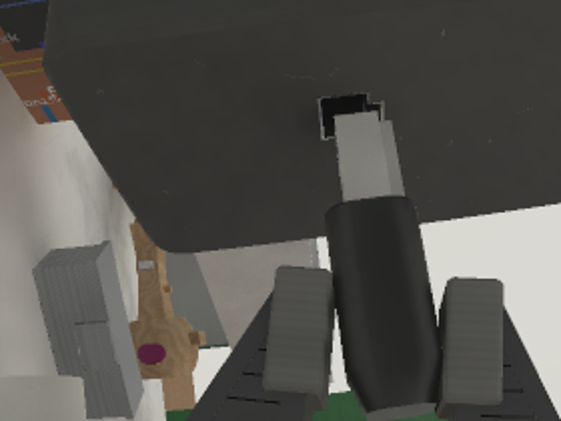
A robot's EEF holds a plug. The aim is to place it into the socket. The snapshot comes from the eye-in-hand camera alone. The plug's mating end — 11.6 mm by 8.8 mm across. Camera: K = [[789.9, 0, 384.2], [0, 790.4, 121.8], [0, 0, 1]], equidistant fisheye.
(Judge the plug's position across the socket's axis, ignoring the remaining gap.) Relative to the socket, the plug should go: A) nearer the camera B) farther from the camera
A
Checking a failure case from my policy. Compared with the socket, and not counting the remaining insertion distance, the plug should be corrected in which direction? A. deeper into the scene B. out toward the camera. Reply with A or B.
B
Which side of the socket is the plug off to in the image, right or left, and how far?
Right, 1.4 mm
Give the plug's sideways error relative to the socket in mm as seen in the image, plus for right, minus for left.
+1.4 mm
